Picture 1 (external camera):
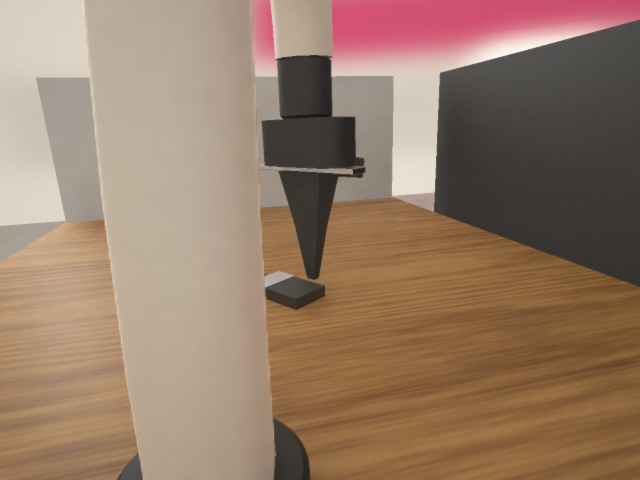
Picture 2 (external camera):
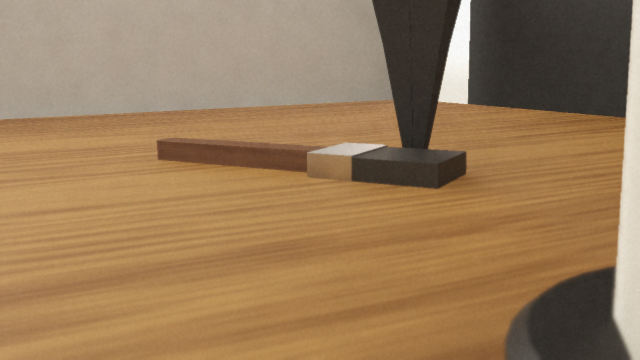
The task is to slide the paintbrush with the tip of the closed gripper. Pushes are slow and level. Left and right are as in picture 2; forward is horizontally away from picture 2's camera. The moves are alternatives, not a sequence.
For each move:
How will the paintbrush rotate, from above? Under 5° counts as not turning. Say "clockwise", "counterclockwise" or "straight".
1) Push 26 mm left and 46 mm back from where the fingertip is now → clockwise
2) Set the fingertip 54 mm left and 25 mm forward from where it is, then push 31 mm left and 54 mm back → counterclockwise
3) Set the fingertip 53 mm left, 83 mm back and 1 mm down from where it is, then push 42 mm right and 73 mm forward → counterclockwise
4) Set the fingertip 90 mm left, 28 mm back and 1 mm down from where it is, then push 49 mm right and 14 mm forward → straight
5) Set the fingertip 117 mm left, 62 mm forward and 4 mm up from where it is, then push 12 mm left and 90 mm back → counterclockwise
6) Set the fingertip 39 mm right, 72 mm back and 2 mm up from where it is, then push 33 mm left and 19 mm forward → straight
